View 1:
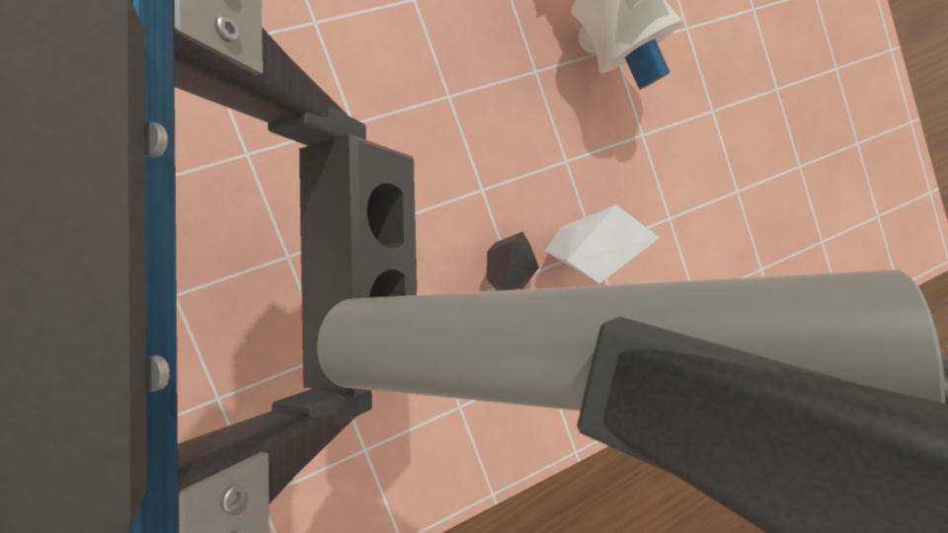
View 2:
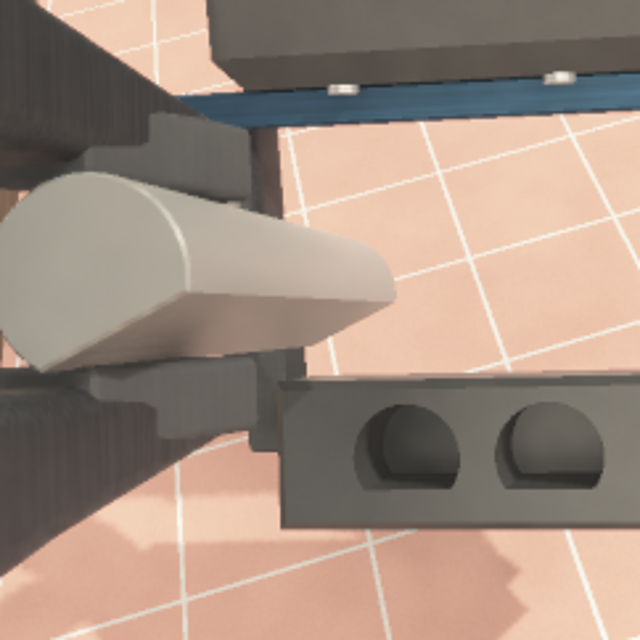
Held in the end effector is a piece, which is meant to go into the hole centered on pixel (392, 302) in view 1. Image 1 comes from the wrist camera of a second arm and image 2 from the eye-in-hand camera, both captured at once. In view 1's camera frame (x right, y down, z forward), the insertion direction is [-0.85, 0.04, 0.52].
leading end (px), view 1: [352, 342]
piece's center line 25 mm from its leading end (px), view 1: [455, 344]
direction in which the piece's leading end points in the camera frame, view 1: [-0.85, 0.08, 0.52]
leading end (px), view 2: [340, 294]
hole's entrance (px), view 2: [406, 458]
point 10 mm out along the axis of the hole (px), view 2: [391, 466]
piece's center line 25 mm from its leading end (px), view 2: [291, 291]
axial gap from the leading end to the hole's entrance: 13 mm
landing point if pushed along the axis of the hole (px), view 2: [363, 296]
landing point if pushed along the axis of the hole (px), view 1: [309, 339]
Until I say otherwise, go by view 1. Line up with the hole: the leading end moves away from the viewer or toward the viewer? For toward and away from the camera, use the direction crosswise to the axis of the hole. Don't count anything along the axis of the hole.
away
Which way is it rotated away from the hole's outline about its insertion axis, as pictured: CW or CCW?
CCW
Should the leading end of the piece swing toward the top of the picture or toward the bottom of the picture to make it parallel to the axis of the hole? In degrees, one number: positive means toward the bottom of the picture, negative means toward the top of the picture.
-2
